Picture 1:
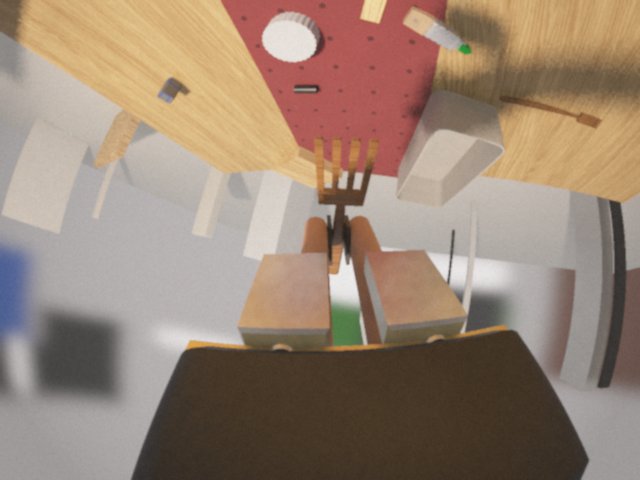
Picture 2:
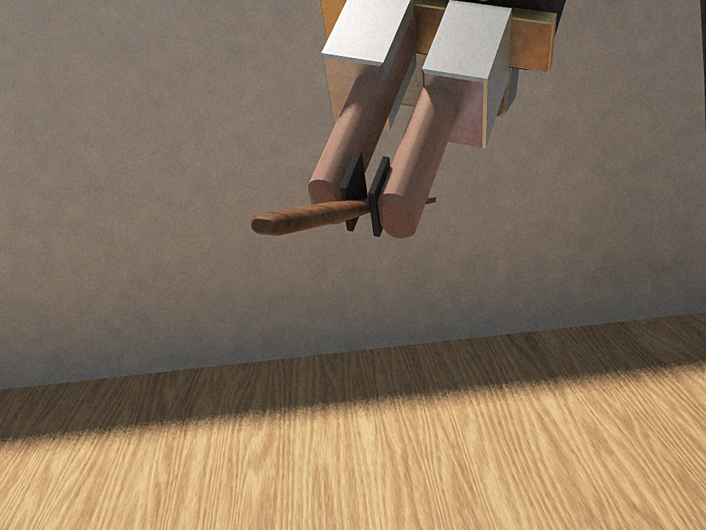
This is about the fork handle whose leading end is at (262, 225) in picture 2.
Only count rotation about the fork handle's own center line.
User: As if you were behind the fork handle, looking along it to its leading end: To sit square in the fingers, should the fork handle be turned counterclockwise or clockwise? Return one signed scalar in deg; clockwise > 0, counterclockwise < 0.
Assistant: -5

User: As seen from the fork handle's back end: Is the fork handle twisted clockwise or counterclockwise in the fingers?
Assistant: clockwise

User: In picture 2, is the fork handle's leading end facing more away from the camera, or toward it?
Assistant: toward
